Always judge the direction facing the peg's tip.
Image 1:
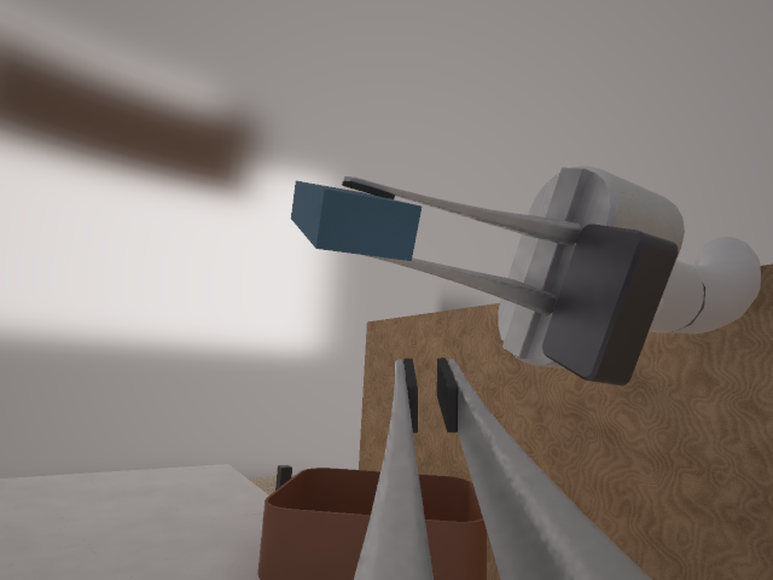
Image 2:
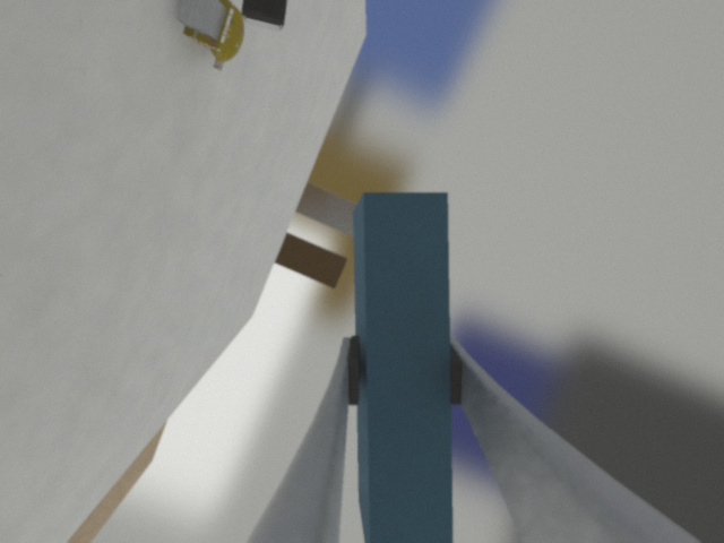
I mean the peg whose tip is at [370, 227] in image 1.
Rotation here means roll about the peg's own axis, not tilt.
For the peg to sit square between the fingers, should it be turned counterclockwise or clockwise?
clockwise

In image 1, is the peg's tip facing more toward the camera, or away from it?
toward
